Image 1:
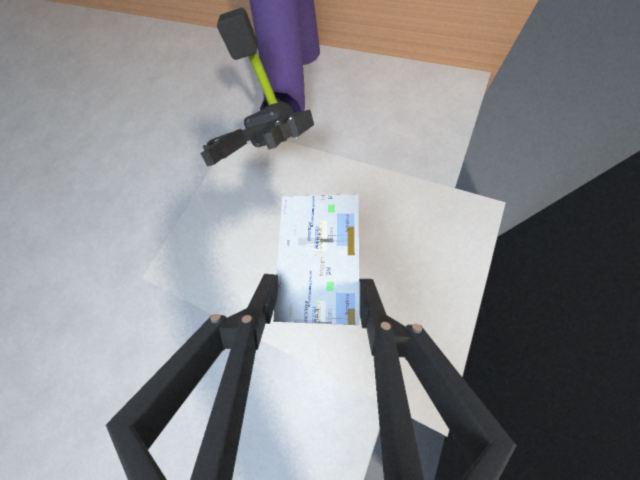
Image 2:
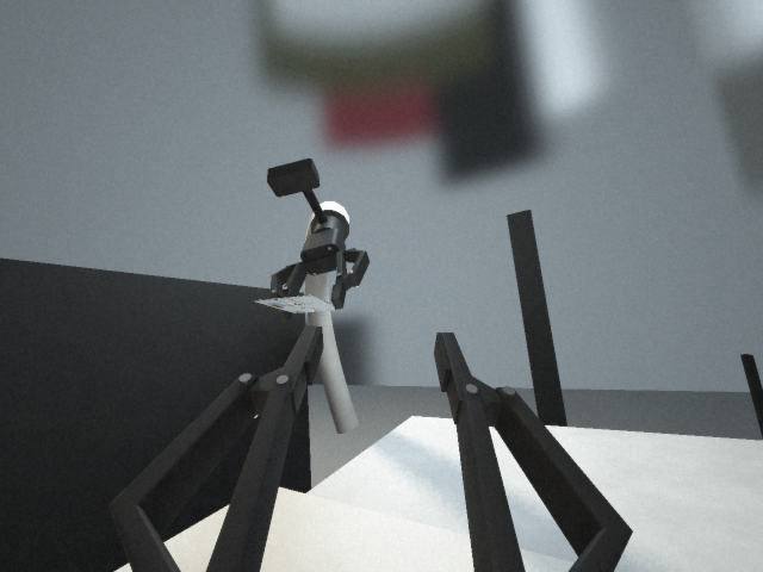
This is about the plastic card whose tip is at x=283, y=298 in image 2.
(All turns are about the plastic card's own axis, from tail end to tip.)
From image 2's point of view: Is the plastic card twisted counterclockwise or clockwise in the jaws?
Clockwise
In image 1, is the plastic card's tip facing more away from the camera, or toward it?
Away
